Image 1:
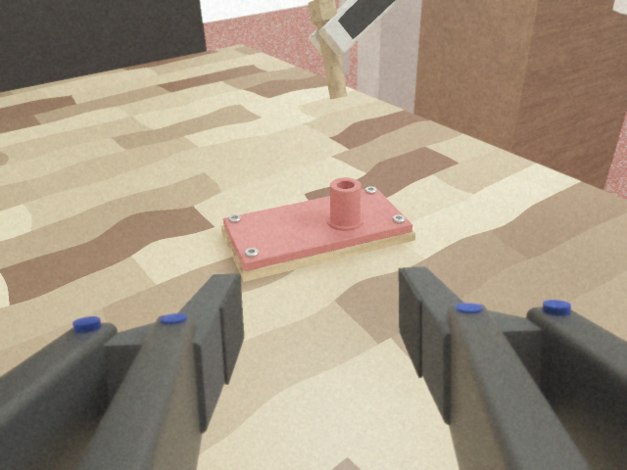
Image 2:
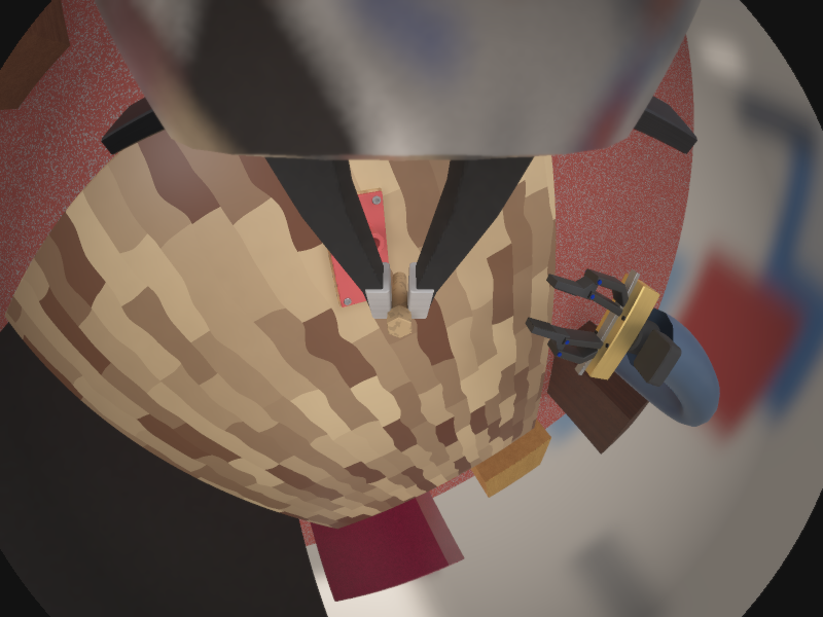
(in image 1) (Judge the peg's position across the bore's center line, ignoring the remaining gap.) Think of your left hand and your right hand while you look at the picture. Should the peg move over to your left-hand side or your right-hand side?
It should move over to the right-hand side.
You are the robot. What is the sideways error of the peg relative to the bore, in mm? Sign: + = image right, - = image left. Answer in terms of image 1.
-3.3 mm
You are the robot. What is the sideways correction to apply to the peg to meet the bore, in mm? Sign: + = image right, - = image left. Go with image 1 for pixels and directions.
+3.3 mm
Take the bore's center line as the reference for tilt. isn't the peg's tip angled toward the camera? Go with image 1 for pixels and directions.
yes
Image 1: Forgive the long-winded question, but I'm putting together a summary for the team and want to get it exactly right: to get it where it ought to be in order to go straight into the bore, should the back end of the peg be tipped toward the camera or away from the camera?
Toward
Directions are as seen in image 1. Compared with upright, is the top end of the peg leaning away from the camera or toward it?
away
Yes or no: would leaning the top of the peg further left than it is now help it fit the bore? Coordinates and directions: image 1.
no
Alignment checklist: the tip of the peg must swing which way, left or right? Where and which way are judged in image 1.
left
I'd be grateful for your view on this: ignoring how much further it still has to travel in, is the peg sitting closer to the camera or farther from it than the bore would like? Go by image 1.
closer
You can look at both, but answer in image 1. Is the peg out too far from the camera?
No
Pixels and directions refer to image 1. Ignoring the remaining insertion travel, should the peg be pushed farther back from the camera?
Yes.
